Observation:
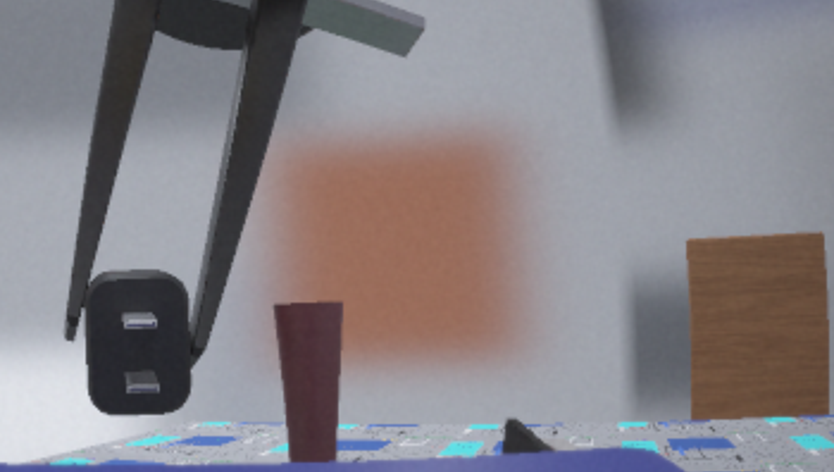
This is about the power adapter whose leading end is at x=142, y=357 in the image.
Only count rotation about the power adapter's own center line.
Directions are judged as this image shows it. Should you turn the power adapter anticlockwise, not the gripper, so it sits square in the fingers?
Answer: no
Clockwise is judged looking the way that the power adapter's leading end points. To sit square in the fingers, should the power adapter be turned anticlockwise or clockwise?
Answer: anticlockwise
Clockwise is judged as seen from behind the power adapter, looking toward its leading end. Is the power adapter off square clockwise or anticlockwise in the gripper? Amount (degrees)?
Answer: 16° clockwise
